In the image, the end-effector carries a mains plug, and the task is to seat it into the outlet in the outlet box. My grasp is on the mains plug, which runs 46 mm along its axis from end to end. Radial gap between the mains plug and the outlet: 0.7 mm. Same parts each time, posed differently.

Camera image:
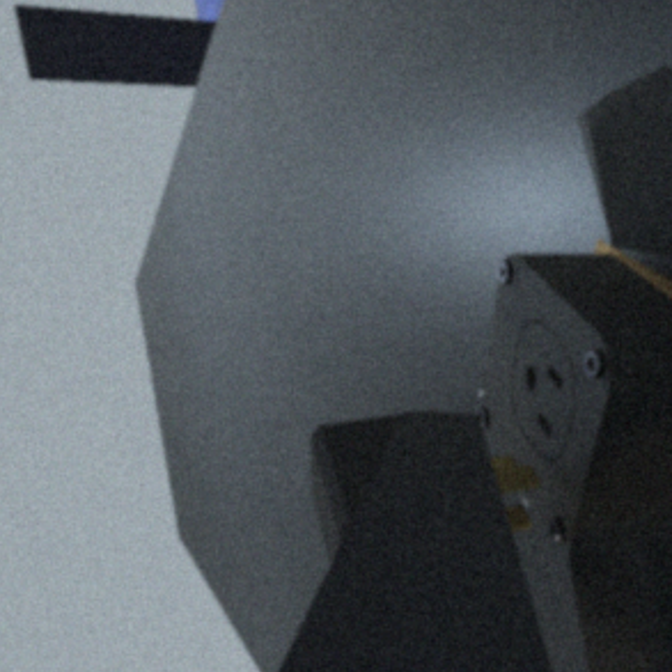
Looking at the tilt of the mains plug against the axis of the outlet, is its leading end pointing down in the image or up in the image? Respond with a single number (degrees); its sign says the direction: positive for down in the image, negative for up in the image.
-3
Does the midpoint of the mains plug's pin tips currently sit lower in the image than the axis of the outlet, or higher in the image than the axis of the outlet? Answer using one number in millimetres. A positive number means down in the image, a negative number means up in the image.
20.6
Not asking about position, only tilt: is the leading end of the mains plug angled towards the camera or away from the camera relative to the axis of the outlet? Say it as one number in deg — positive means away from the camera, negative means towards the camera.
-1
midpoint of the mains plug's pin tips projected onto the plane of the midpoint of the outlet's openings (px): (548, 478)
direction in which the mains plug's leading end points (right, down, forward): [0.94, -0.14, 0.32]
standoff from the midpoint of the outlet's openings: 6.6 mm

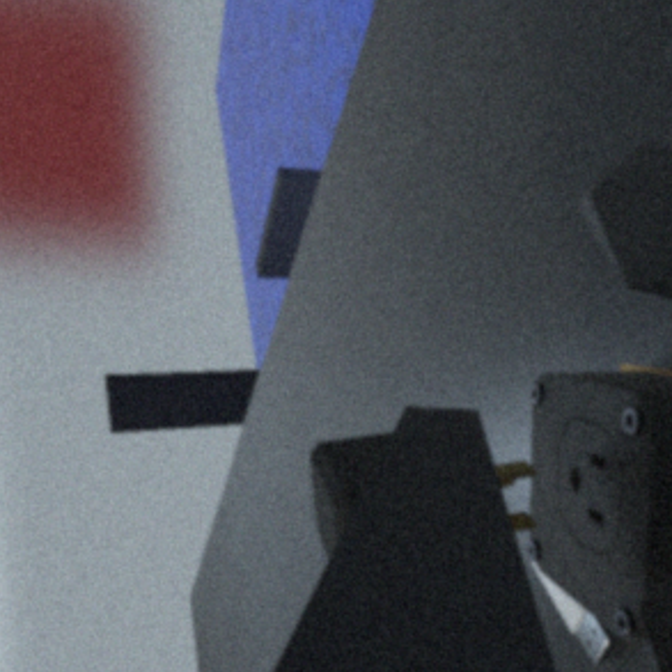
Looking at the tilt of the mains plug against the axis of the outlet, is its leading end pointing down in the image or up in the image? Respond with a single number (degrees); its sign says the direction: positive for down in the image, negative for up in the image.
-5
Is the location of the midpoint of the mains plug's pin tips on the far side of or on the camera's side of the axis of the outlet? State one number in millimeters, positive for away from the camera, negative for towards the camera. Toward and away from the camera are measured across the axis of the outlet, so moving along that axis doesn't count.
5.4
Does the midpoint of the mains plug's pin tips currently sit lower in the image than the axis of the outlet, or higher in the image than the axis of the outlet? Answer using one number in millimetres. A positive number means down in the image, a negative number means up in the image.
-1.0
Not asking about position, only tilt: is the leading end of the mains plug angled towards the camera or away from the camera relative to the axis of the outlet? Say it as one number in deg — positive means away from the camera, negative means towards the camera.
0
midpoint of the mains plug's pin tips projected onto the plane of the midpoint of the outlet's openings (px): (576, 481)
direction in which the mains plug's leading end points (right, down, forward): [0.94, -0.14, 0.32]
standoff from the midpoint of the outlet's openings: 13.7 mm

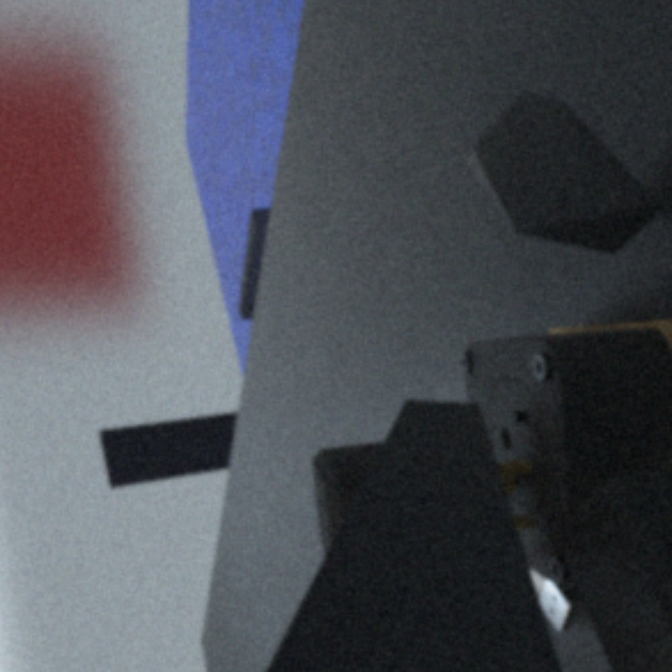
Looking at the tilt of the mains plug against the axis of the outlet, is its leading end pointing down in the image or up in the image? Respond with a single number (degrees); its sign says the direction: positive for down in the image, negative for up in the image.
1
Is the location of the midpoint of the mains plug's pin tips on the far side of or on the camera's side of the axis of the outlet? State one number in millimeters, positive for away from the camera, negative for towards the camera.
-1.3
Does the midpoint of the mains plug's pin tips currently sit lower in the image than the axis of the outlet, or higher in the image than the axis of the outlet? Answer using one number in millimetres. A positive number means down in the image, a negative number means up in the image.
10.8
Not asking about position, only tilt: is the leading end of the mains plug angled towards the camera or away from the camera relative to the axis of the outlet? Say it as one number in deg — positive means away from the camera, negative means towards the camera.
-2
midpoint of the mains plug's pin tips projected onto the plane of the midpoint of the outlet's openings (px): (525, 487)
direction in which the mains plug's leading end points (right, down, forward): [0.96, -0.12, 0.27]
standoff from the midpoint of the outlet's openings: 0.5 mm

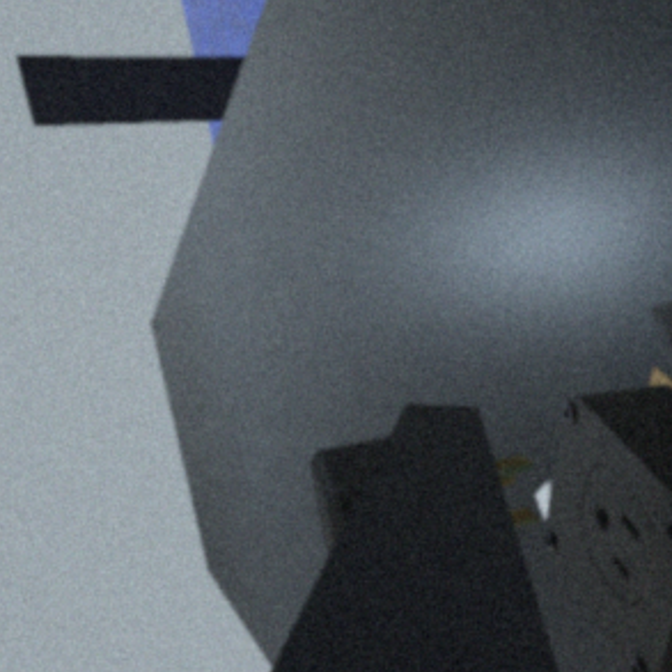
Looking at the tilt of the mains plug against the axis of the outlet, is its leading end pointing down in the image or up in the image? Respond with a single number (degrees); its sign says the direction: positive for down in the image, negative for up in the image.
-2
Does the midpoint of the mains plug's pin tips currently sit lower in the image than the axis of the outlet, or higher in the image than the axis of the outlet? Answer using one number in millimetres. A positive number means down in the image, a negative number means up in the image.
-16.1
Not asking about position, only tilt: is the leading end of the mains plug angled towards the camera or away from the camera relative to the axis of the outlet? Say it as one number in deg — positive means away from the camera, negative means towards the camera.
-3
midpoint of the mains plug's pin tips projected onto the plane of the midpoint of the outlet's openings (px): (605, 466)
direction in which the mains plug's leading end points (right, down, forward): [0.94, -0.19, 0.27]
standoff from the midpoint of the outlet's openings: 21.6 mm

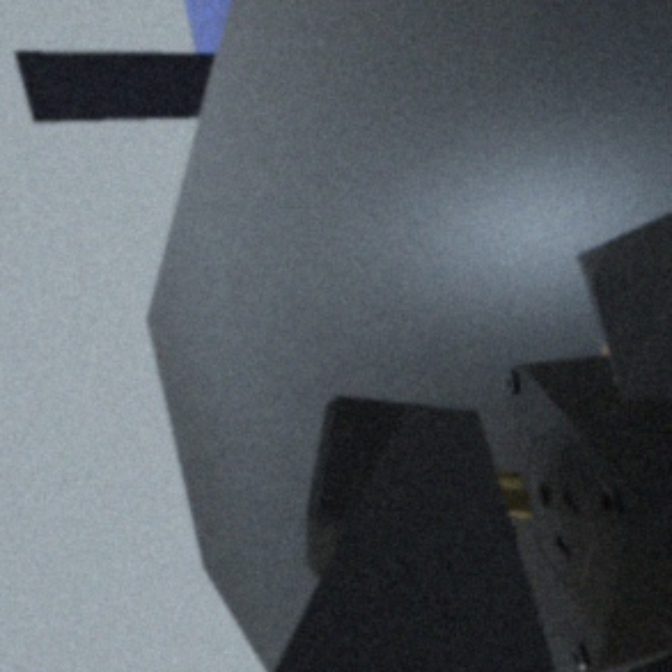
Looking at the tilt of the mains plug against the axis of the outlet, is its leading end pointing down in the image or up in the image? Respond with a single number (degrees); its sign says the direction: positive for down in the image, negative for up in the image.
16
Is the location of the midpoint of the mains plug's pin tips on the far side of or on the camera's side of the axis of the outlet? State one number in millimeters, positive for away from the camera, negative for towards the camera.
3.3
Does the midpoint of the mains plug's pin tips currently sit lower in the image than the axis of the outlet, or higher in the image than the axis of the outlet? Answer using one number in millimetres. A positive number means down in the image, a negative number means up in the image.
-3.0
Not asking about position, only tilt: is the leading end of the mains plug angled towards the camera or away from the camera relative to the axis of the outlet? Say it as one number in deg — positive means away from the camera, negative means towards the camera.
-10
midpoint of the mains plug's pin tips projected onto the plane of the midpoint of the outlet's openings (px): (547, 498)
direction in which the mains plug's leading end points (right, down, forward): [0.99, 0.11, 0.12]
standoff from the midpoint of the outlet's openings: 6.3 mm

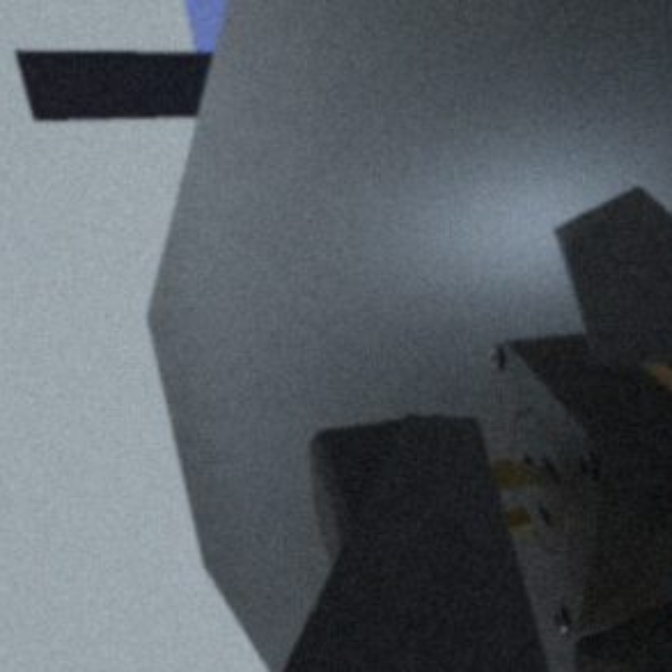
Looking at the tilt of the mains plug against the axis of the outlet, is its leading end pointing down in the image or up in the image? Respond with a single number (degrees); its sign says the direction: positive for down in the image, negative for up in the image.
0
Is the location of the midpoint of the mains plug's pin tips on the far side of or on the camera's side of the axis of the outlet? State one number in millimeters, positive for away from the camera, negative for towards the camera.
0.0
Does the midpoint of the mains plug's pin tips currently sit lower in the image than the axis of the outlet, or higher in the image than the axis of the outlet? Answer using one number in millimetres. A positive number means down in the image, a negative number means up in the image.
0.0
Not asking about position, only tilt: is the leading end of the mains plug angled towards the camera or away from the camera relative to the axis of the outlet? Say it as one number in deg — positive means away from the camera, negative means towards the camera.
0
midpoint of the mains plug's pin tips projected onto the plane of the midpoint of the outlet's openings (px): (538, 479)
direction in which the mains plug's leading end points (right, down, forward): [0.94, -0.14, 0.32]
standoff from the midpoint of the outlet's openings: 4.0 mm

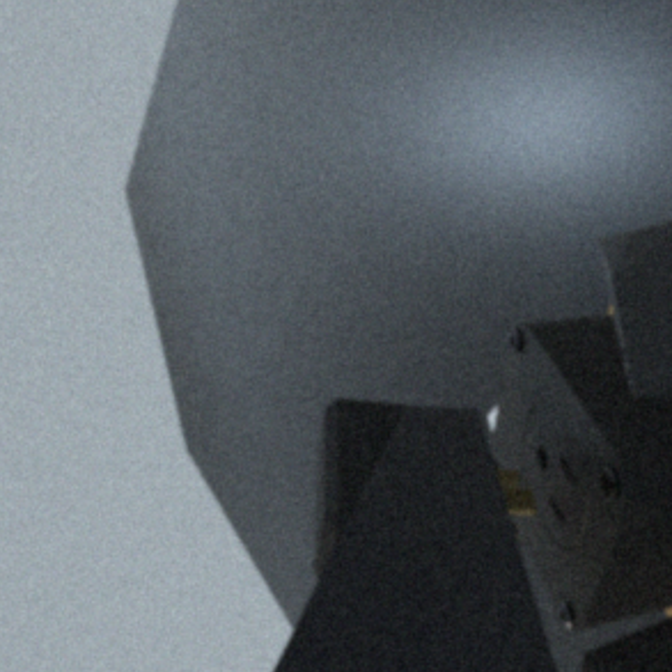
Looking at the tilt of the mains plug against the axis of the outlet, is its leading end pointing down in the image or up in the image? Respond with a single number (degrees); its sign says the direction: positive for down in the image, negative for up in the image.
13
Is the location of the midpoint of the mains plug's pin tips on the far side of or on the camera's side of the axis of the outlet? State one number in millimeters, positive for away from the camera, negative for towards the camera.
5.0
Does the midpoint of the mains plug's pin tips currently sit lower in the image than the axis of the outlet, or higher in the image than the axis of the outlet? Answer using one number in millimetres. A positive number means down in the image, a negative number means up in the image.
4.6
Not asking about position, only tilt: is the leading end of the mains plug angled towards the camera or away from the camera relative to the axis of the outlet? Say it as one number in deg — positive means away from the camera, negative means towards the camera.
-2
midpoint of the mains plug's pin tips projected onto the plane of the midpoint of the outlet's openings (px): (547, 496)
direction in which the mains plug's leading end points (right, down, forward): [0.96, 0.08, 0.27]
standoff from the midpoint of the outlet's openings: 6.5 mm
